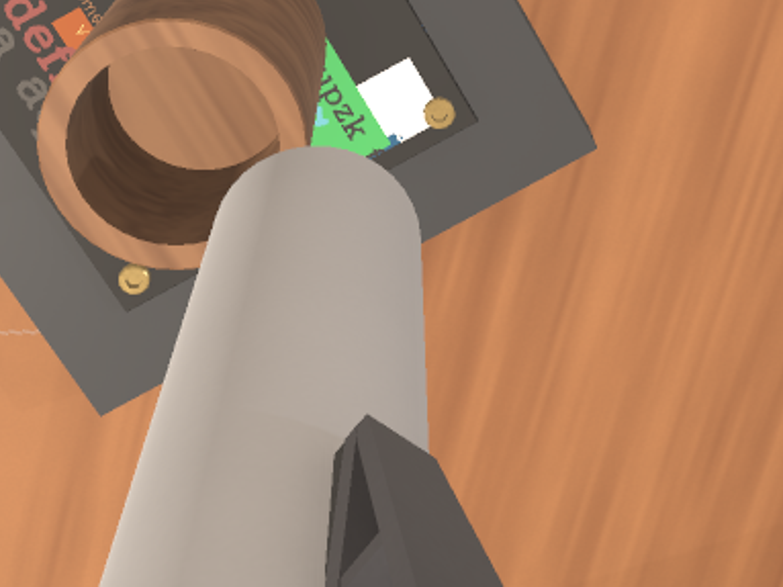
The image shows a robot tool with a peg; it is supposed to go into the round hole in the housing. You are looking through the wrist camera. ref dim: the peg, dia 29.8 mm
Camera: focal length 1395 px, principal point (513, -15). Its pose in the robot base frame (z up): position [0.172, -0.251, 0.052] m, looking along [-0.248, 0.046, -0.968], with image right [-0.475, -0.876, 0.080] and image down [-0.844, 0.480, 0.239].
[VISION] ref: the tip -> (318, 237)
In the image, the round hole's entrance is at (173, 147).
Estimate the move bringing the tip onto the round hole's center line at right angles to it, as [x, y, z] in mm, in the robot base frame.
[20.4, 13.0, 0.0]
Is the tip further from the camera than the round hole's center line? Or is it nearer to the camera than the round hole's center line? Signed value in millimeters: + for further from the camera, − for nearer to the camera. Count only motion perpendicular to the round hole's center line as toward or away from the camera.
5
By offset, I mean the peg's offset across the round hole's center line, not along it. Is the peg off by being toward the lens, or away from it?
Away from the lens, 5 mm.
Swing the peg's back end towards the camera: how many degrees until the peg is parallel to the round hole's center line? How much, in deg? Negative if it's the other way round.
0
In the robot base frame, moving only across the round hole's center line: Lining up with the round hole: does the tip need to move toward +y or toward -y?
+y
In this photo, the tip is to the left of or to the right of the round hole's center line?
right
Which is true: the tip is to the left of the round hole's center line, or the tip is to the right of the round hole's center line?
right
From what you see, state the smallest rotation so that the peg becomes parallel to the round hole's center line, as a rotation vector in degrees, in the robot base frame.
[0, 0, 0]
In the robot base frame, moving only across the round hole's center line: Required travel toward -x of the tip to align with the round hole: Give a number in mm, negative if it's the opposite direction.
-20
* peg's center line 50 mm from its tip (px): (292, 424)
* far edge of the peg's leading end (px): (295, 315)
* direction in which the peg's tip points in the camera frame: [-0.08, -0.24, 0.97]
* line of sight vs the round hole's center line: 22°
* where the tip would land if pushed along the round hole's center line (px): (320, 217)
